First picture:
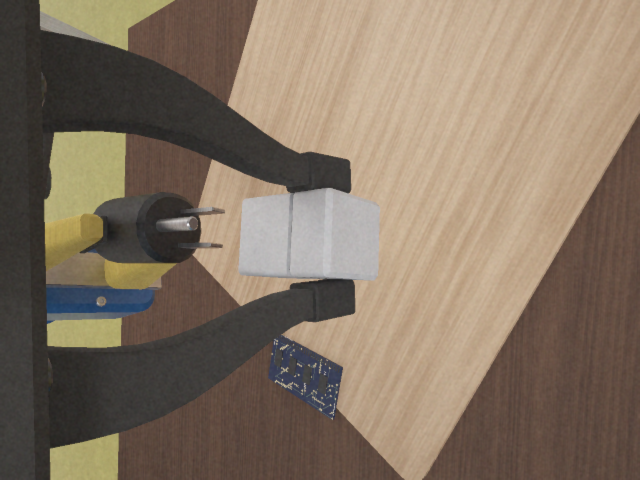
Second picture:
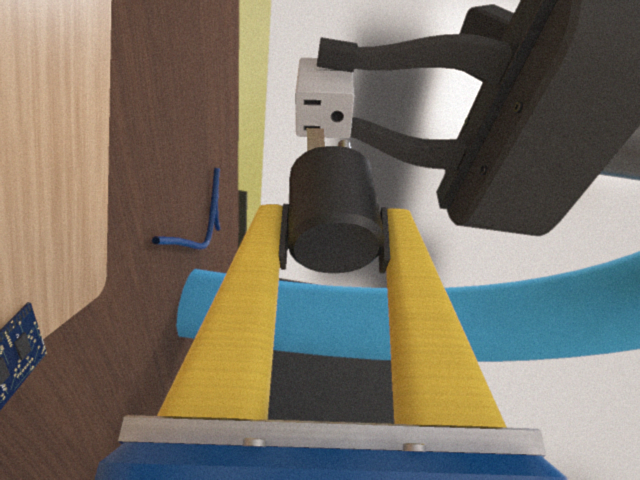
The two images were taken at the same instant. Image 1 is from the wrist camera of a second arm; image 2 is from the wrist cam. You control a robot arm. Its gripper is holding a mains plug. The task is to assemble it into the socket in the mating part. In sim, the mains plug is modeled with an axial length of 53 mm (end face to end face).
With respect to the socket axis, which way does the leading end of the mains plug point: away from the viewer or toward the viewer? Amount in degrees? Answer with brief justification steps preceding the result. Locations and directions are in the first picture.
Leading end at (206, 225)
50 mm back along its center line: (125, 231)
If it were straight, that would be at (131, 232)
The difference has a component of 5.9 px toward the viewer
At about 2.28 px/mm, that's 5.9 / 2.28 = 2.6 mm
Its rear end leans asin(2.6 / 50) = 3° that way, so its leading end points away from the viewer
=> 3° away
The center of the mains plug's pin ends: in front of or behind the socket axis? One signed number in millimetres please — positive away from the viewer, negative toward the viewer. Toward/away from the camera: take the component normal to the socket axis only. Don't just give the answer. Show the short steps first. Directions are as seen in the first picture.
The first picture: leading end at (206, 225), socket at (269, 240)
The second picture: leading end at (328, 144), socket at (323, 116)
Let g be the gap along the axis, d the offset away from the first picture's camera, and s the offset downward in the first picture
s ≈ -6.3 mm
In the first picture it looks 21.6 mm out along the axis: 0.71 g - 0.7 d - 0.02 s = 21.6
In the second picture it looks 2.0 mm across the axis (right is positive): -0.98 d - 0.18 s = 2.0
Solving: g = 29.4 mm, d = -0.9 mm
=> -0.9
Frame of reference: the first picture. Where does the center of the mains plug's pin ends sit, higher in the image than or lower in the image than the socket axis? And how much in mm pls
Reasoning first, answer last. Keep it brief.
Leading end at (206, 225), socket at (269, 240)
Gap along the axis ≈ 29.4 mm
Pushed straight in, it lands at (266, 220)
Its miss has a component of 20.3 px toward the top of the picture
Scale that way ≈ 3.21 px/mm
Offset = 20.3 / 3.21 = 6.3 mm
=> 6.3 mm higher
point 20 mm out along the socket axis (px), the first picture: (227, 242)
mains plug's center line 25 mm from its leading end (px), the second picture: (331, 187)
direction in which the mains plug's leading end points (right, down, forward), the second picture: [-0.03, -0.74, 0.67]
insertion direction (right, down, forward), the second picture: [0.02, -0.74, 0.67]
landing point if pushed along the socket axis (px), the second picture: (328, 103)
